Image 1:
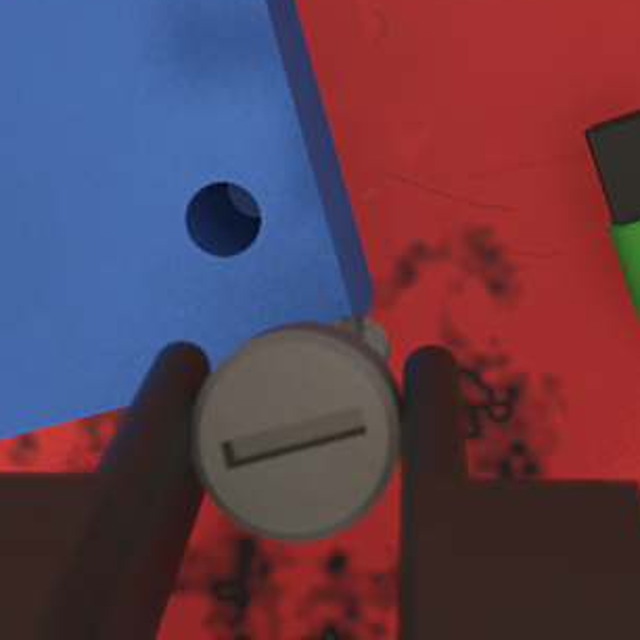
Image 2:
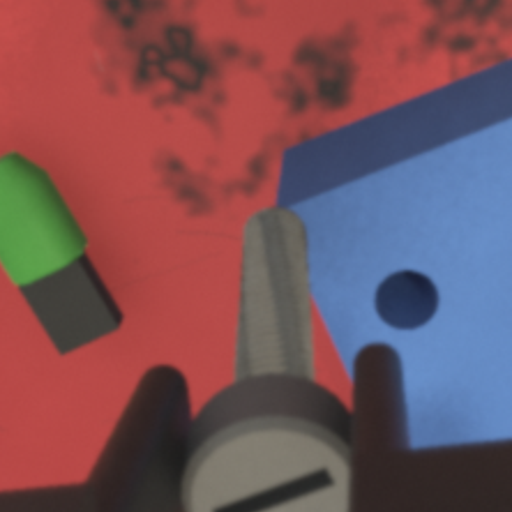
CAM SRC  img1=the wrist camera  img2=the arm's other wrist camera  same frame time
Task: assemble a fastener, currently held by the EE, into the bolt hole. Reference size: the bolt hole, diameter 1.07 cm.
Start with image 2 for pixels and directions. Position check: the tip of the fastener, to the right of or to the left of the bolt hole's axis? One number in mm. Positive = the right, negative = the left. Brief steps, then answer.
Tip at x=275, y=233, bolt hole at x=406, y=300
Gap along the axis ≈ 7.1 mm
Pushed straight in, it lands at x=277, y=218
Its miss has a component of 126.8 px to the left
Scale that way ≈ 6.18 px/mm
Offset = 126.8 / 6.18 = 20.5 mm
Answer: -20.5
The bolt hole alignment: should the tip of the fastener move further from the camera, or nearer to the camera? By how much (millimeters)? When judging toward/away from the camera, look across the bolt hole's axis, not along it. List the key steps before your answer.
Image 2: tip at x=275, y=233, bolt hole at x=406, y=300
Image 1: tip at x=354, y=350, bolt hole at x=223, y=219
Let g be the gap along the axis, d the offset away from image 2's camera, and s the offset to the right in image 2
s ≈ -20.5 mm
In image 2 it looks -13.3 mm out along the axis: 0.4 g + 0.91 d + 0.13 s = -13.3
In image 1 it looks -0.7 mm out along the axis: 0.22 g - 0.73 d + 0.64 s = -0.7
Solving: g = 7.2 mm, d = -14.8 mm
Answer: Further, 14.8 mm
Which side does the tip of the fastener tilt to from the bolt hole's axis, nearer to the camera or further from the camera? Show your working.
Tip at x=275, y=233
50 mm back along its center line: x=273, y=433
If it were straight, that would be at x=254, y=386
The difference has a component of 49.5 px further from the camera
At about 8.01 px/mm, that's 49.5 / 8.01 = 6.2 mm
Its rear end leans asin(6.2 / 50) = 7° that way, so its tip points nearer to the camera
Answer: Nearer
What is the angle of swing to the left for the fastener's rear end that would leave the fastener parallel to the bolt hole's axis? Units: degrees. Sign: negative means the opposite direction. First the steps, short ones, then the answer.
Tip at x=275, y=233
50 mm back along its center line: x=273, y=433
If it were straight, that would be at x=254, y=386
The difference has a component of 16.9 px to the right
At about 8.96 px/mm, that's 16.9 / 8.96 = 1.9 mm
Its rear end leans asin(1.9 / 50) = 2° that way, so its tip points to the left
Answer: +2
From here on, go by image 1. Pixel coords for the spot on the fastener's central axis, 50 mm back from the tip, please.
x=308, y=416
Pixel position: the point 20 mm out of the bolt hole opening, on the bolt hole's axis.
x=196, y=244
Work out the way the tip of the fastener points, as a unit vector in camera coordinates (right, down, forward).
[0.03, 0.04, 1.00]
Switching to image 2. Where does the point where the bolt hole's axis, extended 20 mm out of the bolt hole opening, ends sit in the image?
x=415, y=354
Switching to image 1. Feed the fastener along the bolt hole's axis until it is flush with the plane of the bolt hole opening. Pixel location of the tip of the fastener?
x=358, y=337
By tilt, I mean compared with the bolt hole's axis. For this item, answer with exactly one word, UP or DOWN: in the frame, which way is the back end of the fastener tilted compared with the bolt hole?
UP
